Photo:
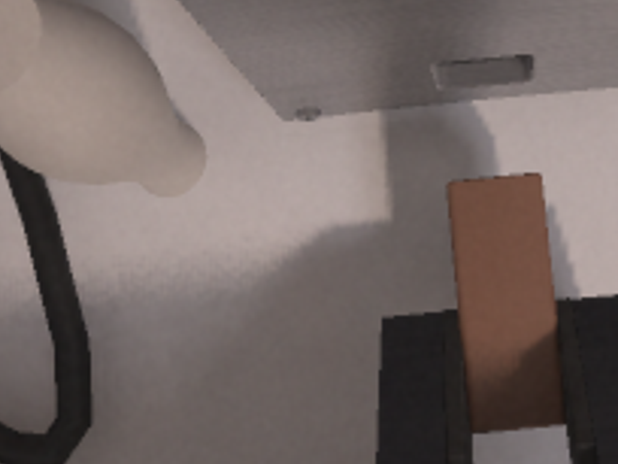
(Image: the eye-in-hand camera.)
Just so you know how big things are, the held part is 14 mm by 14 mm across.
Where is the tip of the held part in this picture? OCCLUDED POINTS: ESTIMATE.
(494, 184)

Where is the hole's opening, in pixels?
(484, 72)

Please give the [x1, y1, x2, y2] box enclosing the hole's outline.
[432, 54, 533, 90]

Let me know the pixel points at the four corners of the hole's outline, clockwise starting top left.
(432, 64), (533, 54), (532, 81), (439, 90)

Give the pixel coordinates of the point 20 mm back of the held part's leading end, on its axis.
(507, 317)

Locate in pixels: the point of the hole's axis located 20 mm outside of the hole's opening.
(496, 198)

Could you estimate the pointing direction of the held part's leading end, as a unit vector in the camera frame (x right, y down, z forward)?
[-0.10, -0.99, 0.06]

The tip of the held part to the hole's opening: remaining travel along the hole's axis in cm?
1.85 cm

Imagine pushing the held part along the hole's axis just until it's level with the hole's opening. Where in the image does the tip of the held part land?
(483, 67)

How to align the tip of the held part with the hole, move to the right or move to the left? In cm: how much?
0.01 cm right

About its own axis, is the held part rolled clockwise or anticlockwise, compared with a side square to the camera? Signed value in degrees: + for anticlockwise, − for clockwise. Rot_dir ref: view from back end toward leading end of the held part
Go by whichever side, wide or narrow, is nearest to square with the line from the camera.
0.0

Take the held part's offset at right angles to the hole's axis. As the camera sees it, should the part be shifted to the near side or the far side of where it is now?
the far side
